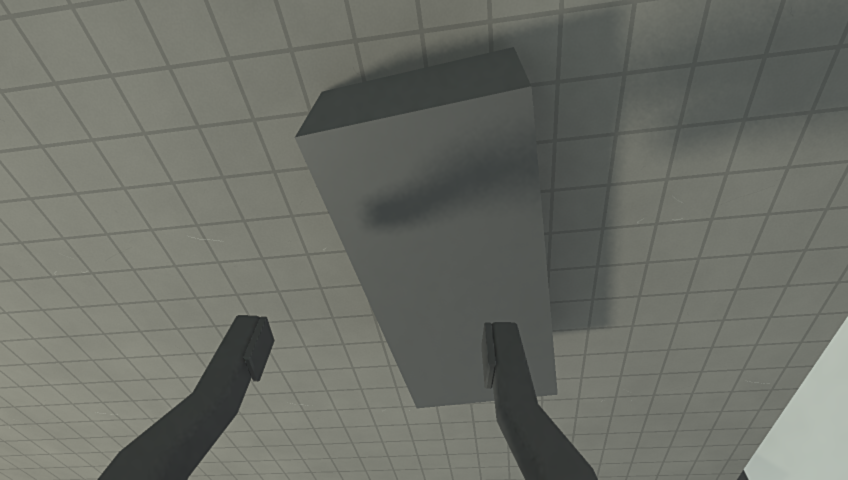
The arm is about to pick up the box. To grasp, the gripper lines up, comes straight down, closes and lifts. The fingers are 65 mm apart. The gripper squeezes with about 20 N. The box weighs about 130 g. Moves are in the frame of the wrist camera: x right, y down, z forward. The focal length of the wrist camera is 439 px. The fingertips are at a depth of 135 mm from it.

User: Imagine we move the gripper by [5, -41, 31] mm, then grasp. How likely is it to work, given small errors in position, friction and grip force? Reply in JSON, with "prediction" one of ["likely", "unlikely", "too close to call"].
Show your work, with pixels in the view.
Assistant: Open fingertips: [311, 204] and [484, 208]
Their height above the table: 34 mm
Way in: a finger hits the box at [487, 206].
Answer: {"prediction": "unlikely"}
